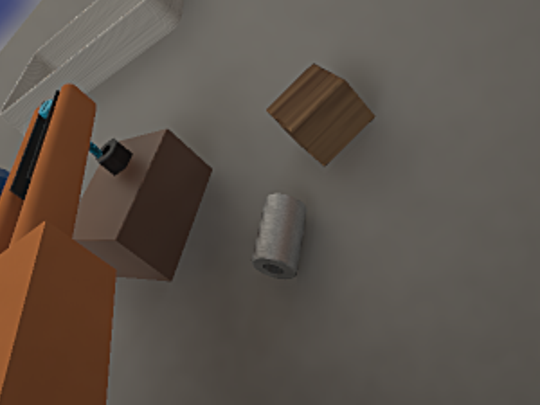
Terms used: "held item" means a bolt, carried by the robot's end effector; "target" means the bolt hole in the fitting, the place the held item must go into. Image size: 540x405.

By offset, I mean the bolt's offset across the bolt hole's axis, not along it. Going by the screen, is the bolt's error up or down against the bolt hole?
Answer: The error is down on the screen.
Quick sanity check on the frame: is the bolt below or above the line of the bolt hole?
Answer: Below
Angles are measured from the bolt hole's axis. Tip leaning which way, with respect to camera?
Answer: Away from the camera.
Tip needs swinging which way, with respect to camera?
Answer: Toward the camera.
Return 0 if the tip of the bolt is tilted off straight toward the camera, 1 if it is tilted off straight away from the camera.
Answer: 1
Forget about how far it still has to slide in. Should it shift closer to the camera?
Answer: No
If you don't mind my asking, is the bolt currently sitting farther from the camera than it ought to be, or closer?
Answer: closer
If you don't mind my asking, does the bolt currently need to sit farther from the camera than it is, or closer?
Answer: farther
